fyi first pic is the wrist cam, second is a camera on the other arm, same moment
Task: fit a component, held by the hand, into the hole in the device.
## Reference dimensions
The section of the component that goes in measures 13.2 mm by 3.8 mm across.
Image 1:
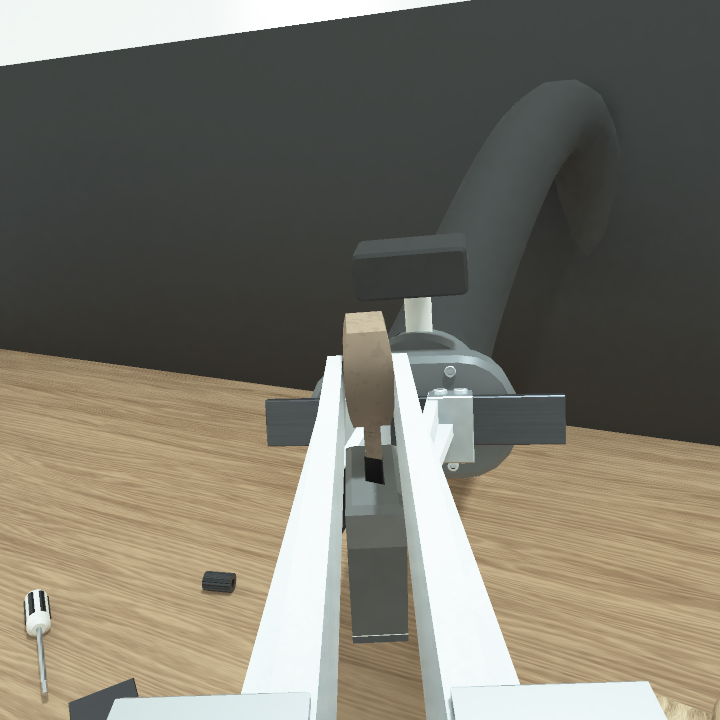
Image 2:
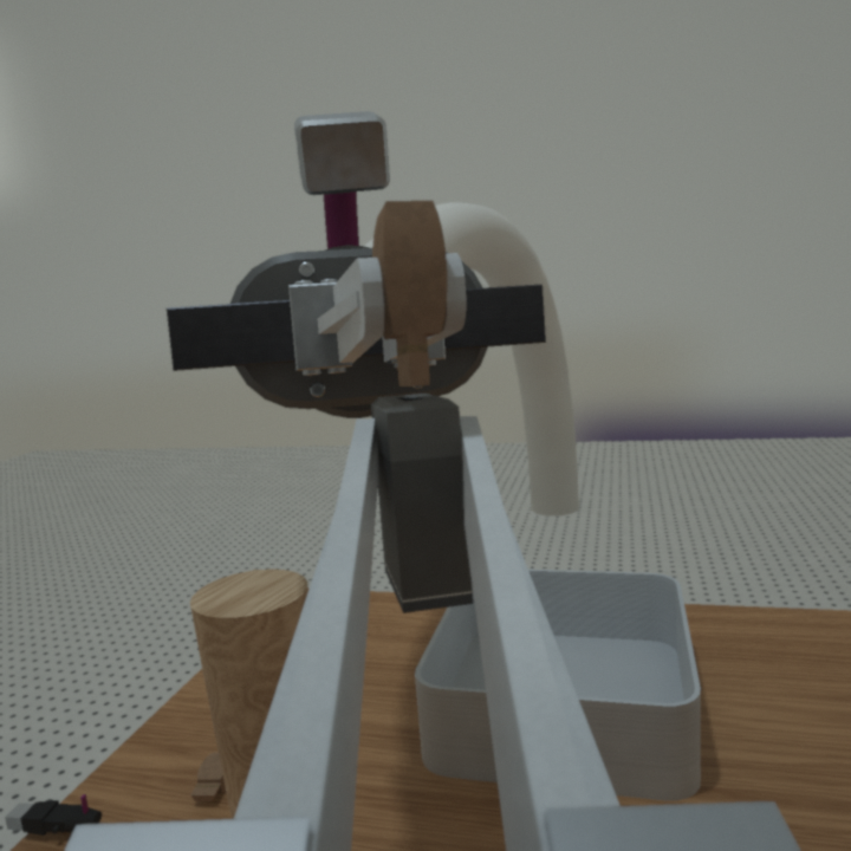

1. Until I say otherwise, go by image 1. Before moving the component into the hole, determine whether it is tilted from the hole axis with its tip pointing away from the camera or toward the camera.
away
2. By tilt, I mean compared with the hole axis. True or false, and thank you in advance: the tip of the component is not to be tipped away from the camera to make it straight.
True
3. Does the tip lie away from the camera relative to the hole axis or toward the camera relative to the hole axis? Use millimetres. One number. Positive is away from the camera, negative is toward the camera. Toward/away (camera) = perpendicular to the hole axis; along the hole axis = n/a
5.8
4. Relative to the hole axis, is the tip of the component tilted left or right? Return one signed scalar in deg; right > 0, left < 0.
1
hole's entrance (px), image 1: (373, 468)
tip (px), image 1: (372, 445)
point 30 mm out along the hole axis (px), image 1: (369, 349)
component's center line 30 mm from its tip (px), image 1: (365, 330)
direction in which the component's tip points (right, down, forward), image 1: [0.06, 0.91, 0.41]
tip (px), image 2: (414, 385)
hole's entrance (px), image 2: (410, 398)
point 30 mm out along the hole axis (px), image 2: (398, 240)
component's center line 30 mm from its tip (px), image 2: (404, 220)
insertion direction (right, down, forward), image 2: [0.08, 0.99, 0.10]
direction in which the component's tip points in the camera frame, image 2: [0.06, 1.00, 0.06]
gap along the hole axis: 2.6 mm
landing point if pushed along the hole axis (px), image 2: (415, 399)
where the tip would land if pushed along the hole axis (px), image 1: (372, 455)
